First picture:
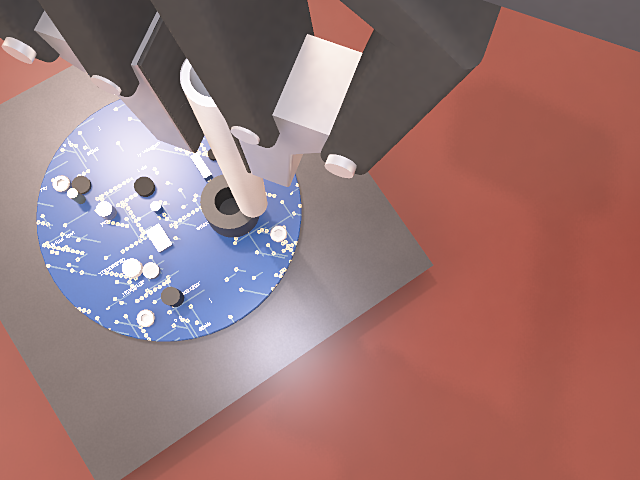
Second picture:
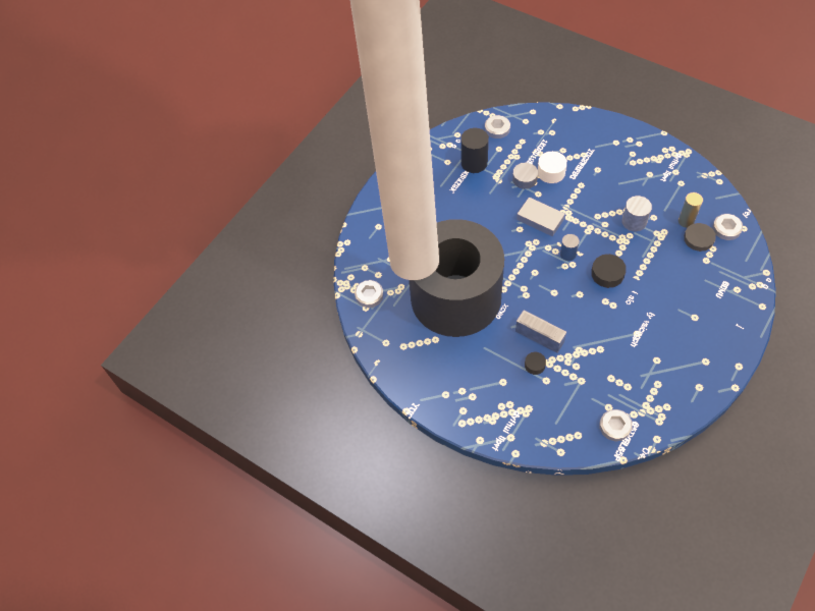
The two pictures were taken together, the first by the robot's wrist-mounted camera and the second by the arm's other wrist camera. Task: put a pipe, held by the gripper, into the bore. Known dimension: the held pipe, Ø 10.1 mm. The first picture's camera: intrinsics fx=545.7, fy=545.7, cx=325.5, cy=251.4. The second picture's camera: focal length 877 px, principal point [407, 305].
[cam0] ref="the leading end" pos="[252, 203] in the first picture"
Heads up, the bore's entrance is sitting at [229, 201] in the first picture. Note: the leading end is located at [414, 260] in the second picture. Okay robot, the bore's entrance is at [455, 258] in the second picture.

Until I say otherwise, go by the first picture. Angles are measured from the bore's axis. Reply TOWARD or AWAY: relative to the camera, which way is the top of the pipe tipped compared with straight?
TOWARD
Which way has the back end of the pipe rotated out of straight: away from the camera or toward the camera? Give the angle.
Toward the camera, 4°
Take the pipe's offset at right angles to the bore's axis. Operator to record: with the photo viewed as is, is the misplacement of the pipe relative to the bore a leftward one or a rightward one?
Rightward
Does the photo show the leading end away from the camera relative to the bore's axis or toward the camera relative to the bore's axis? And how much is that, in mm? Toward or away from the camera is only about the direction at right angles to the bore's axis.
4 mm toward
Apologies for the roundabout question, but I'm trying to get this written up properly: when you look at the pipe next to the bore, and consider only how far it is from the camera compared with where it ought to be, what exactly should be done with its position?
Move it farther from the camera
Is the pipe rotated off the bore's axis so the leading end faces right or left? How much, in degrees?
1 deg right
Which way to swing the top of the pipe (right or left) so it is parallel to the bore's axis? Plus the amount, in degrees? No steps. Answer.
1 deg right
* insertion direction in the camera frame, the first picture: [-0.07, 0.18, 0.98]
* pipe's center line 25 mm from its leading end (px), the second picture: [404, 176]
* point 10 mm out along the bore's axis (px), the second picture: [455, 230]
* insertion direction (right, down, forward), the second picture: [0.05, 0.51, 0.86]
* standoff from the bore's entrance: 3 mm
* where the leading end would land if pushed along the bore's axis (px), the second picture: [415, 267]
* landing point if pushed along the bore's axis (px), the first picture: [253, 205]
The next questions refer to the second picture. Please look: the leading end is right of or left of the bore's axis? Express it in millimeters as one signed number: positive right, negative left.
-9
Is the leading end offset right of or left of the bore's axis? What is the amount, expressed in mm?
9 mm left
